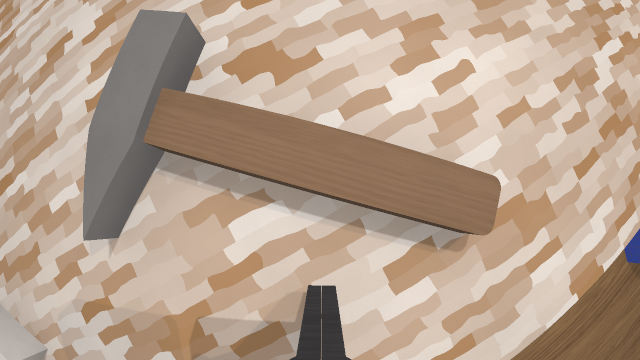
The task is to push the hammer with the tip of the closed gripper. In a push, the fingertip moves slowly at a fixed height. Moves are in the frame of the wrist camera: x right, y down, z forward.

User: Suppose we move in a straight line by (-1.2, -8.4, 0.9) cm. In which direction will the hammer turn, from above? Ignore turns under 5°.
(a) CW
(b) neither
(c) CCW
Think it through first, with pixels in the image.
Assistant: The push goes from (321, 303) to (294, 113).
In the image, it goes mostly up.
The center of mass is at (151, 109).
The push's line passes right of the center of mass.
Pushing up, right of the center of mass, turns it counterclockwise.
Answer: c
